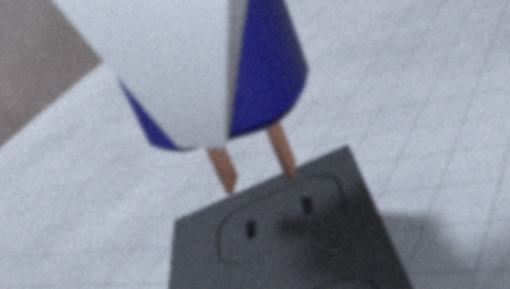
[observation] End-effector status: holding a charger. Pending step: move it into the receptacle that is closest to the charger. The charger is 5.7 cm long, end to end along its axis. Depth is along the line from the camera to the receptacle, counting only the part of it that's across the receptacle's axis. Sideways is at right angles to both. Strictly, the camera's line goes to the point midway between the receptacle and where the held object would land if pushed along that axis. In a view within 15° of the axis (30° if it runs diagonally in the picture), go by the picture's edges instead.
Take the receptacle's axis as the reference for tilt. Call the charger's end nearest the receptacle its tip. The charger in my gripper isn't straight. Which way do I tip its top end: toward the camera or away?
Away from the camera.

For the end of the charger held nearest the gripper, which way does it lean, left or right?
right

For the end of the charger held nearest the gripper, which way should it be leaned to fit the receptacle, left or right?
left

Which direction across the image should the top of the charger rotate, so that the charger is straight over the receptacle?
Left

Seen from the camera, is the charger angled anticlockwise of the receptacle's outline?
No

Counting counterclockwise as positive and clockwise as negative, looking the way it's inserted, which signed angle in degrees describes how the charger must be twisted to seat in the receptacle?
13°
